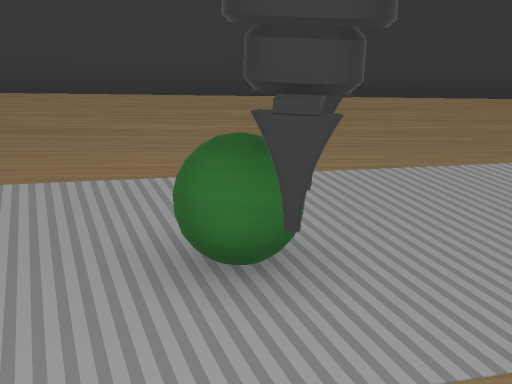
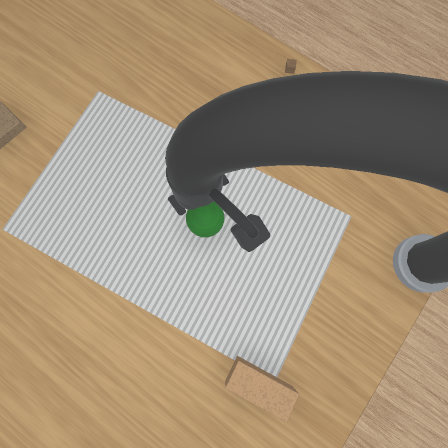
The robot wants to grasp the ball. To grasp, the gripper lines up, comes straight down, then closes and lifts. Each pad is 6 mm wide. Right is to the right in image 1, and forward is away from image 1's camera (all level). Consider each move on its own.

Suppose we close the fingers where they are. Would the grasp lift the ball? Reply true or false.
false

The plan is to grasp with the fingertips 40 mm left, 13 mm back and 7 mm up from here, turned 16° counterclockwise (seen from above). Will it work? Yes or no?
No

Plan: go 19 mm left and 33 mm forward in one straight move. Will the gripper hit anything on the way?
Yes.
